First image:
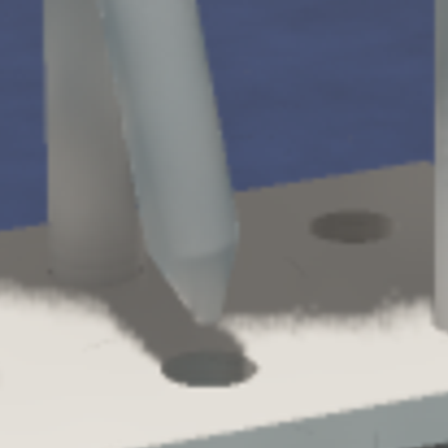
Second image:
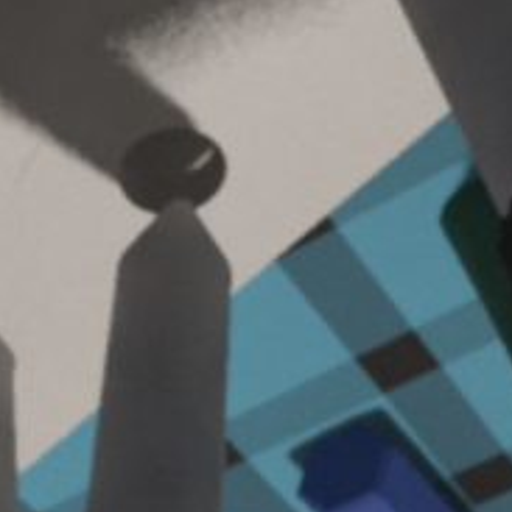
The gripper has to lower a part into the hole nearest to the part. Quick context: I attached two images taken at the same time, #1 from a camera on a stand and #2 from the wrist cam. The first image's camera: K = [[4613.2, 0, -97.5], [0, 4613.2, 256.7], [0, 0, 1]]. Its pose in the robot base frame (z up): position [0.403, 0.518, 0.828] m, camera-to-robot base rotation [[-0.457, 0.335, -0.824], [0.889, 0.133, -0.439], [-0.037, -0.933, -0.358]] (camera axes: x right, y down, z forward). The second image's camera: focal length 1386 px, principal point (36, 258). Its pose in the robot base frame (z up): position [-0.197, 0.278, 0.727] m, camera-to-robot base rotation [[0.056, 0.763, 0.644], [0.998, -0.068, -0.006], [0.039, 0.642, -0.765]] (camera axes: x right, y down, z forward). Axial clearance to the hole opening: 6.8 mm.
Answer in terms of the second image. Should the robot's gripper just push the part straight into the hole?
No. Tilt the part's tail end 10° right, pivoting on its tip. Then guide it straight in.
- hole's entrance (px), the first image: (209, 369)
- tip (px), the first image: (208, 320)
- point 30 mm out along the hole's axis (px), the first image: (206, 150)
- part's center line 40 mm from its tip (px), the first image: (151, 25)
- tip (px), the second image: (179, 209)
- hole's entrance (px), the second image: (172, 172)
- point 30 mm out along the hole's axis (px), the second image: (207, 352)
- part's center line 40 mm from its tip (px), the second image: (155, 490)
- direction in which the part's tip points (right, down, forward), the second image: [0.13, -0.66, 0.74]
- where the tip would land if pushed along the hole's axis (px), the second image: (172, 172)
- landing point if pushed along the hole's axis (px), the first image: (209, 369)
